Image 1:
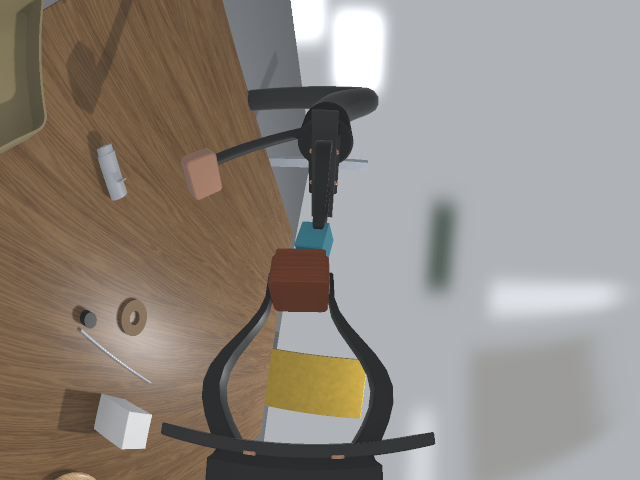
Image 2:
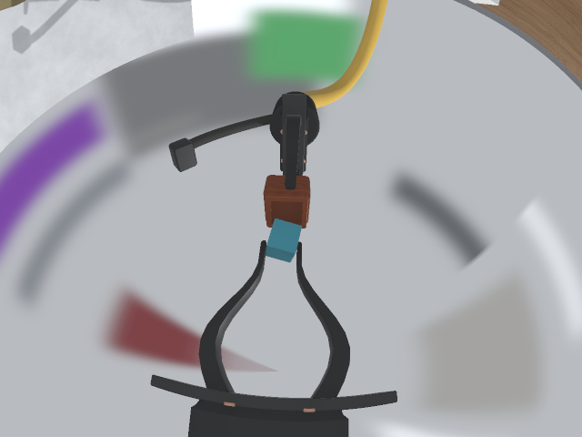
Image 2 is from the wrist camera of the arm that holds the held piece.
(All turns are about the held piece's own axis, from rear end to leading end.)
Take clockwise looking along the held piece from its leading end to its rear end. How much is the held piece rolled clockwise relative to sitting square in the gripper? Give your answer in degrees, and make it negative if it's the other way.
-10

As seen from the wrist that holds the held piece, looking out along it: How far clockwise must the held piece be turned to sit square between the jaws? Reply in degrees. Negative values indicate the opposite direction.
-10

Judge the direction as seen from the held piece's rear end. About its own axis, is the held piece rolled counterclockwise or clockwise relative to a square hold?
clockwise

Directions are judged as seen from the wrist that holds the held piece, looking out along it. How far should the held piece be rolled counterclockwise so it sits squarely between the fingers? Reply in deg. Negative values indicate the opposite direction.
10
